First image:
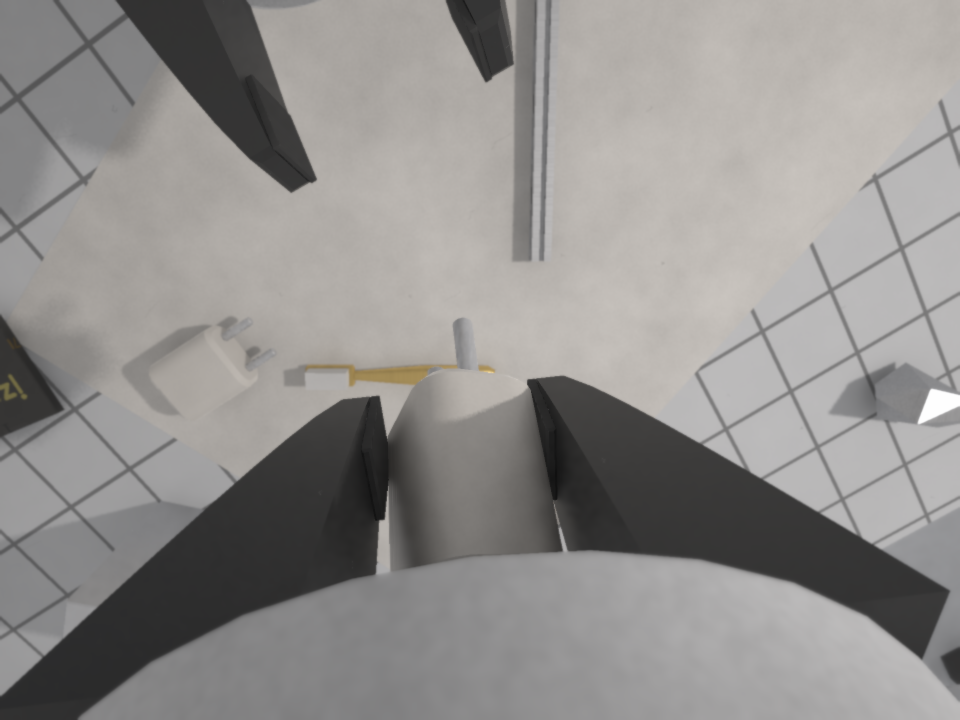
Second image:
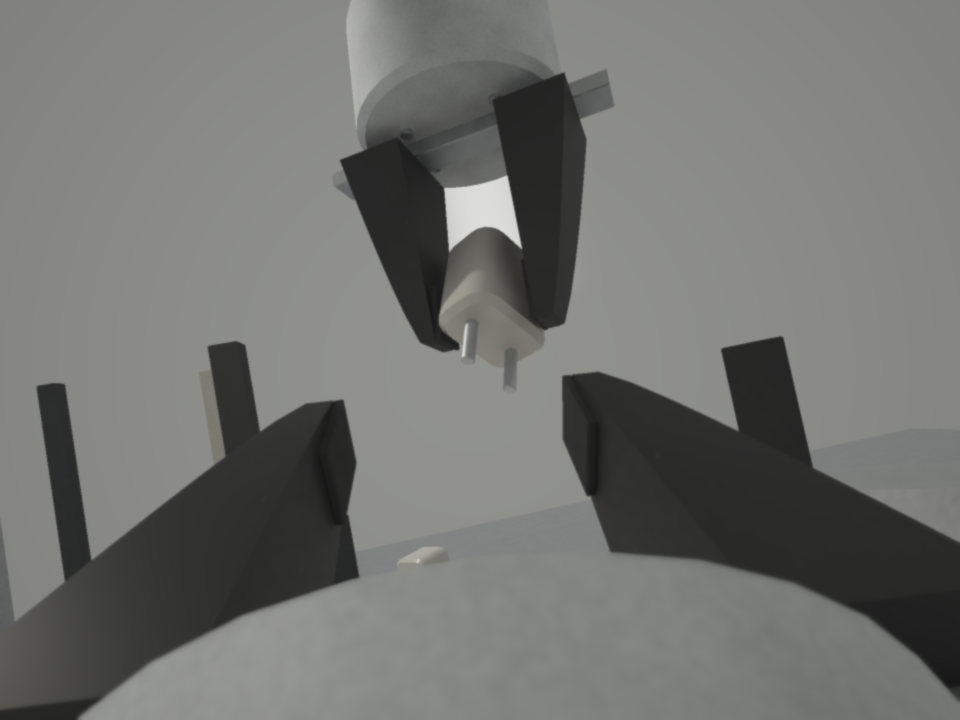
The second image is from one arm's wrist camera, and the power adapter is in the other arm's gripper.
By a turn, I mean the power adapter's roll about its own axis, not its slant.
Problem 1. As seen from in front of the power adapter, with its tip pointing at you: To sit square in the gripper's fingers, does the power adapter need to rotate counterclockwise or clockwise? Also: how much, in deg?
Clockwise, 23°
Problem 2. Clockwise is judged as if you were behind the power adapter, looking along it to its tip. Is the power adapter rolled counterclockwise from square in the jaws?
No
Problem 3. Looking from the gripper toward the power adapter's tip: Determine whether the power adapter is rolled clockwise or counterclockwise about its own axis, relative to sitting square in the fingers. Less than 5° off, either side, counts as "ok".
Clockwise
